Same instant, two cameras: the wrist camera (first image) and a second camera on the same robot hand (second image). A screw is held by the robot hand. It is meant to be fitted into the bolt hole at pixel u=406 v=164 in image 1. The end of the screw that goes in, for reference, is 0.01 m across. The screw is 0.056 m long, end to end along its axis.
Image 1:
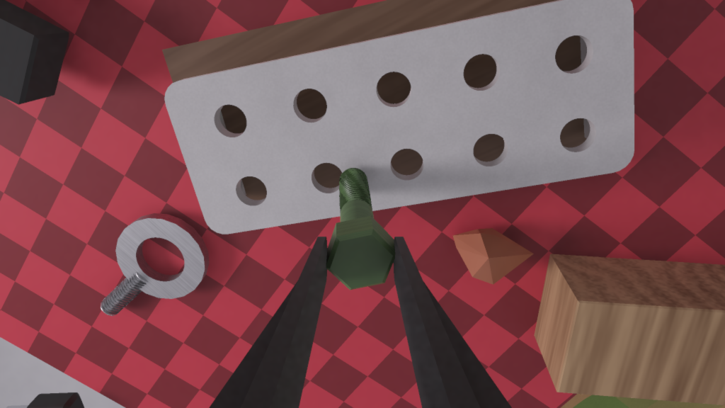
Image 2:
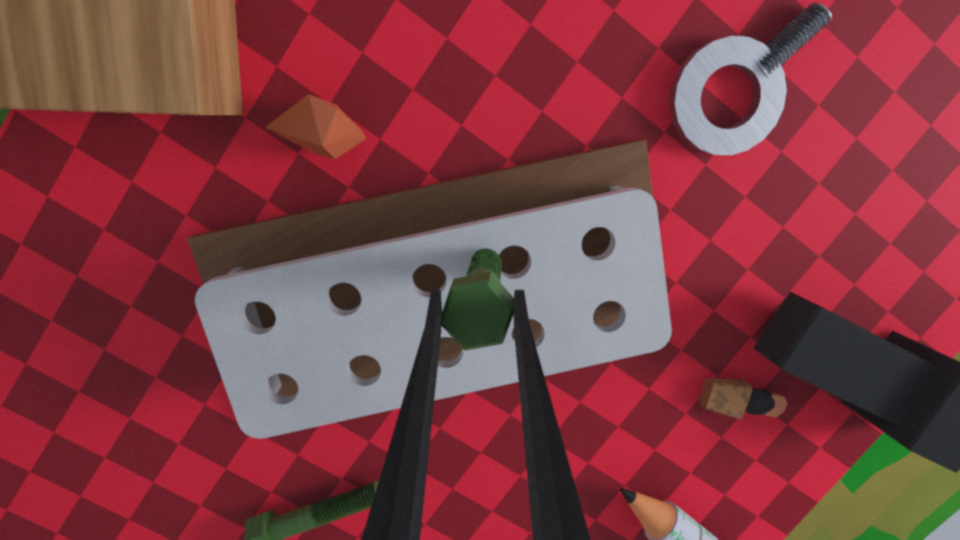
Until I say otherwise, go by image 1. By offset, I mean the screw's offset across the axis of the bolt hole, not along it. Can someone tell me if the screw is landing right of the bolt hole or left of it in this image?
It's landing left of it.
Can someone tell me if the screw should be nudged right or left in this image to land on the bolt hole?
It should be nudged right.
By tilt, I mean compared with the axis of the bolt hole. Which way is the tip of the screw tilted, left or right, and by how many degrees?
Left, 7 degrees
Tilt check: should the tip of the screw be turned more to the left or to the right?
right
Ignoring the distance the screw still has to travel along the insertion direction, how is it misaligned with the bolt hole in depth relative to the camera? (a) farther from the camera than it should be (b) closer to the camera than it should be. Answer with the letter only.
a
